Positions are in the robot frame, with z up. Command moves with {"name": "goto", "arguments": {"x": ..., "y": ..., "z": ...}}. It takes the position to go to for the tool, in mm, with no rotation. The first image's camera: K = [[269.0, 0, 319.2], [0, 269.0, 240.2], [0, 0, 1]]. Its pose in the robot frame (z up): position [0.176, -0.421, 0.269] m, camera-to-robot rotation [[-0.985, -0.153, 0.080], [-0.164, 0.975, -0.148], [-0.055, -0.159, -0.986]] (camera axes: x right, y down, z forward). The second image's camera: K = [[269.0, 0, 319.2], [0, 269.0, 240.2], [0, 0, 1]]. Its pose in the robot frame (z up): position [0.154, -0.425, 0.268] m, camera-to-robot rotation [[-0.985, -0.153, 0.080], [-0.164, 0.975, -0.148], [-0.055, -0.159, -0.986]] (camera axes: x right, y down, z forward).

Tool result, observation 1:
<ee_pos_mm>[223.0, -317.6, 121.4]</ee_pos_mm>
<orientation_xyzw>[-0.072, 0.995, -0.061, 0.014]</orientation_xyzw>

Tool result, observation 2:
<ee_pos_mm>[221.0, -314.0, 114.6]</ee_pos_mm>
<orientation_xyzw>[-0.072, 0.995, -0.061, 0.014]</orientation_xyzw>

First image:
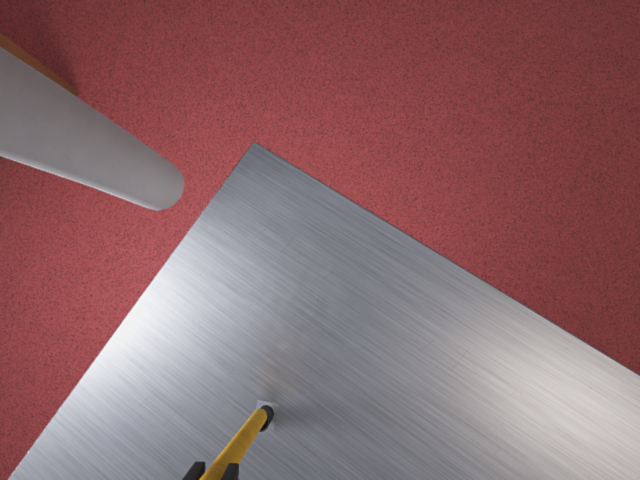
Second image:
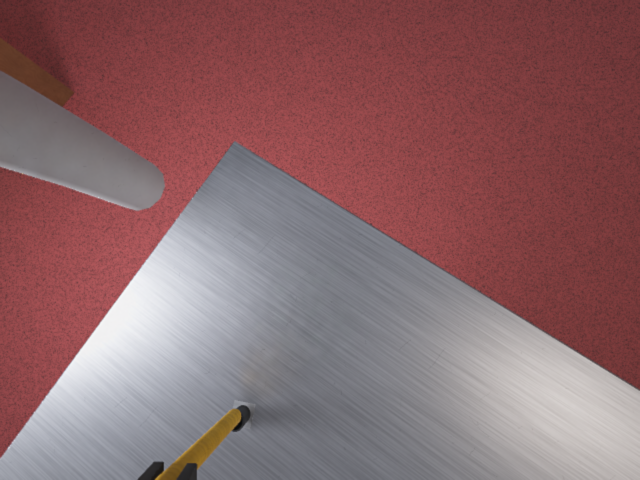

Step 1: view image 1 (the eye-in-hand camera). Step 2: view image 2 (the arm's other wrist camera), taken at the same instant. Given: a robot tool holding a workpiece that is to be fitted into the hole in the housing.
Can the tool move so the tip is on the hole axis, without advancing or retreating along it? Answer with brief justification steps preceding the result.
Now at [221.0, -314.0, 114.6]
Move by [-0.9, 5.3, 0.7]
x: 221.0 - 0.9 = 220.1
y: -314.0 + 5.3 = -308.7
z: 114.6 + 0.7 = 115.3
Answer: {"name": "goto", "arguments": {"x": 220.1, "y": -308.7, "z": 115.3}}
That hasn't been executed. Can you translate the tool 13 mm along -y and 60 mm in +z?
{"name": "goto", "arguments": {"x": 221.0, "y": -327.0, "z": 174.6}}
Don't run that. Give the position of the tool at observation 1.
[223.0, -317.6, 121.4]
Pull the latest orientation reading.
[-0.072, 0.995, -0.061, 0.014]
